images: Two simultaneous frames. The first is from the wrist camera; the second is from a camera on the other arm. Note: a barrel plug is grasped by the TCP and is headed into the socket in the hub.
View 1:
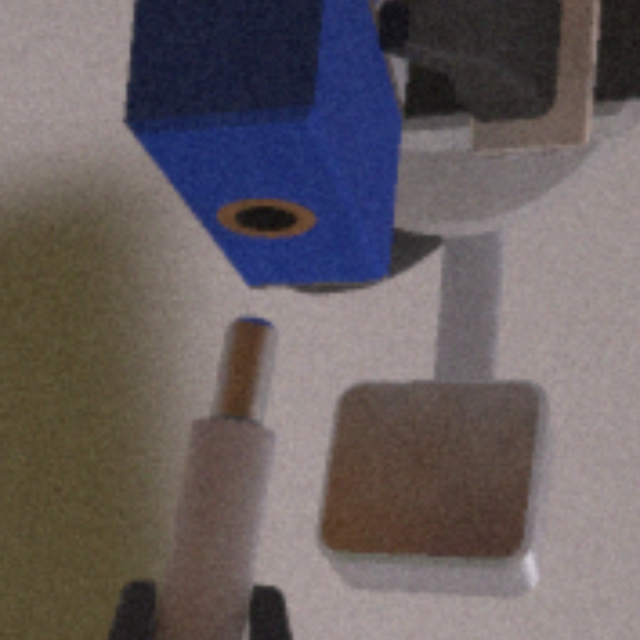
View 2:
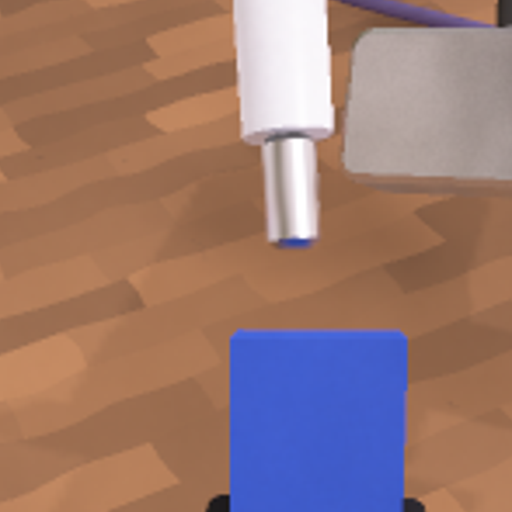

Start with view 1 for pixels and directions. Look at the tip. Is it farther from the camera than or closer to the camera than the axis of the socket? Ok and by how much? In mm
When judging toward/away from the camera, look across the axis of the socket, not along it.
6 mm farther
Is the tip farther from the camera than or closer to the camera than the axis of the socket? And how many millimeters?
6 mm farther
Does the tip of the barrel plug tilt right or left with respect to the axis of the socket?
Right
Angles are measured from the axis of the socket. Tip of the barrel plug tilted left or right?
Right
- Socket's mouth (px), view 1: [266, 218]
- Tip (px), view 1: [254, 322]
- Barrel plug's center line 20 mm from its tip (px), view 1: [219, 517]
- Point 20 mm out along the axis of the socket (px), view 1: [247, 425]
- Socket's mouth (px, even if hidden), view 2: [313, 332]
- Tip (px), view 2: [295, 249]
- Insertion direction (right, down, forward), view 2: [-0.01, 0.98, 0.18]
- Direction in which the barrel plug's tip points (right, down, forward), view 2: [0.07, 0.99, 0.15]
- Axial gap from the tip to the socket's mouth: 8 mm
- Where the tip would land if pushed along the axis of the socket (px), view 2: [293, 331]
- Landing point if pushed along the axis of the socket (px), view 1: [261, 242]
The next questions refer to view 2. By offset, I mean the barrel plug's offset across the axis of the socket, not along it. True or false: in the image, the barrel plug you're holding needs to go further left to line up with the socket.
False
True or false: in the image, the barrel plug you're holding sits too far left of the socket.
True
